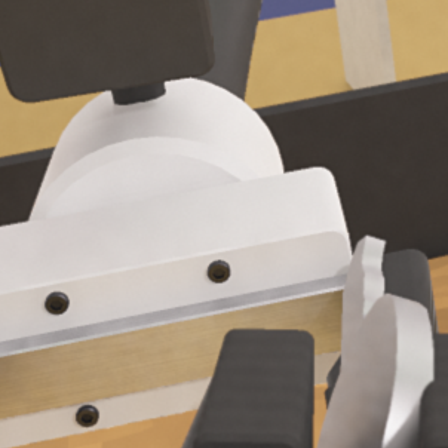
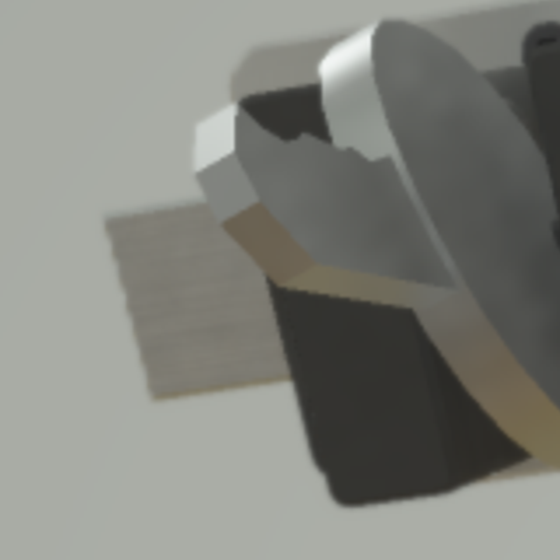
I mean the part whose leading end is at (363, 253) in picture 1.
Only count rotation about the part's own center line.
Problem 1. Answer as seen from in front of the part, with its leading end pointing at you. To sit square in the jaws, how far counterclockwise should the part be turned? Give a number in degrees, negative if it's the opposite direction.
-19
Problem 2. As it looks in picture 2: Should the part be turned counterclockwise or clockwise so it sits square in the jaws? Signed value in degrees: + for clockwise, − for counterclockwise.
+19
